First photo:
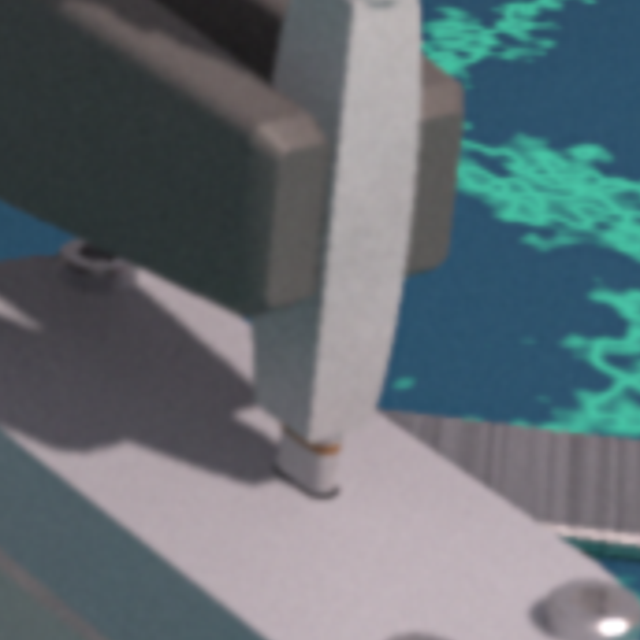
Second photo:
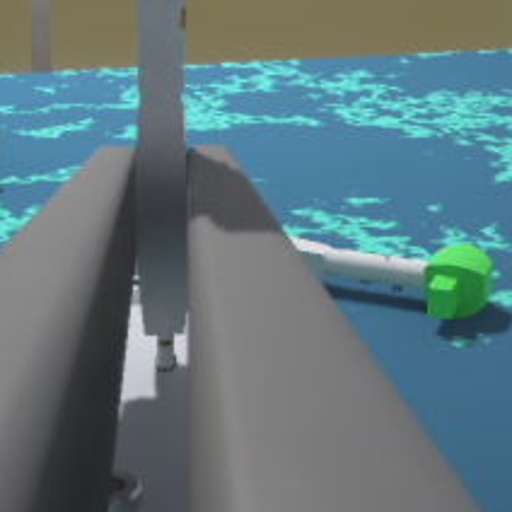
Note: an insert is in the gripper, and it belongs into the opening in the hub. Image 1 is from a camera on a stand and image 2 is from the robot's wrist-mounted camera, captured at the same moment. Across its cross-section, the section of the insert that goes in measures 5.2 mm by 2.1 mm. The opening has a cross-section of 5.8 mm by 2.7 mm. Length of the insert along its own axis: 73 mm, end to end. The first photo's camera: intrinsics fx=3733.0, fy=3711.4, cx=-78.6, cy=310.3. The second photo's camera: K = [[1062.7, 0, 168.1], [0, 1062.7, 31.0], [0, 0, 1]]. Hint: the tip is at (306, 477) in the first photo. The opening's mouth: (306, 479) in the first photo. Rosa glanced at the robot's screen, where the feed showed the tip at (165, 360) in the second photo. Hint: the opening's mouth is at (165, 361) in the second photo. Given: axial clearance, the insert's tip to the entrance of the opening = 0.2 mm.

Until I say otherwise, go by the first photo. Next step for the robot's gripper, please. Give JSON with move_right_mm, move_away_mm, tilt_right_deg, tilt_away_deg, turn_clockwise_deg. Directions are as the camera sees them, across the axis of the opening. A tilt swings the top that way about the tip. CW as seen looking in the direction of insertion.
{"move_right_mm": 0.0, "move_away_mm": 0.0, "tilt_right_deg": 0, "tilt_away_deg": 0, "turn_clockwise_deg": 0}
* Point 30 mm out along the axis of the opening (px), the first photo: (347, 79)
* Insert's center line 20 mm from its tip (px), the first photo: (333, 215)
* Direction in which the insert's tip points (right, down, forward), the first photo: [-0.04, 0.89, 0.45]
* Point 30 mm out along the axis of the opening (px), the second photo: (161, 140)
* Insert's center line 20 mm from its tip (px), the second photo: (162, 214)
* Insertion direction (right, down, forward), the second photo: [0.02, 0.99, 0.13]
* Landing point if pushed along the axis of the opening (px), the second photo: (165, 361)
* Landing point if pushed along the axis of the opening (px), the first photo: (306, 479)
